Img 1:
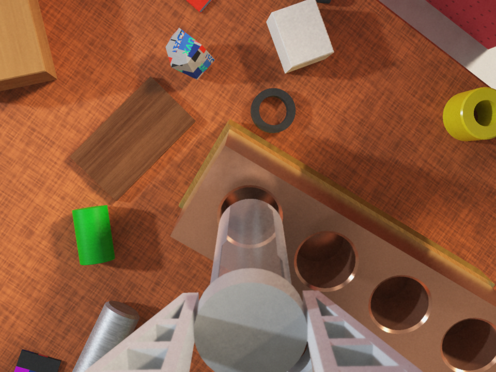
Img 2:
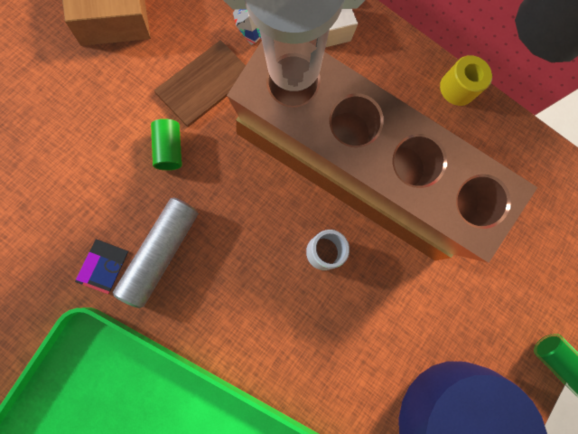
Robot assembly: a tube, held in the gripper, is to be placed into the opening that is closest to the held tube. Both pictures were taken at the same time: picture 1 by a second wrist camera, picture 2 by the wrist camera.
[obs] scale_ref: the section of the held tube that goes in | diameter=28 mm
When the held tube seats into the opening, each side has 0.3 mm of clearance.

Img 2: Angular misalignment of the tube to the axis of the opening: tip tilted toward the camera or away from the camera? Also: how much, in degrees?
Away, 4°
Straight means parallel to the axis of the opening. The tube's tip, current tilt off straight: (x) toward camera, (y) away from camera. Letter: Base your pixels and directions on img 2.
y
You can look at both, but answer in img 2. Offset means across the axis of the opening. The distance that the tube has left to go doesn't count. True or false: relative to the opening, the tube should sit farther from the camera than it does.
False
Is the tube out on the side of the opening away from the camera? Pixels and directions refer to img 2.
Yes
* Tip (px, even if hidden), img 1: [250, 228]
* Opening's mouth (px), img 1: [249, 217]
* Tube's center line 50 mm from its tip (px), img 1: [250, 281]
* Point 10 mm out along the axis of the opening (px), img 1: [249, 223]
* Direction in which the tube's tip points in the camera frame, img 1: [0.01, -0.29, 0.96]
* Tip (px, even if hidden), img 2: [294, 64]
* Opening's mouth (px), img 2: [293, 80]
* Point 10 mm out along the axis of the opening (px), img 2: [293, 73]
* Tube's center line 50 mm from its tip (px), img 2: [294, 23]
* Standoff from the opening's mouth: 0.0210 m
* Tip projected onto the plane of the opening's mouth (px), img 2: [294, 78]
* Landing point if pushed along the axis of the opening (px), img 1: [250, 214]
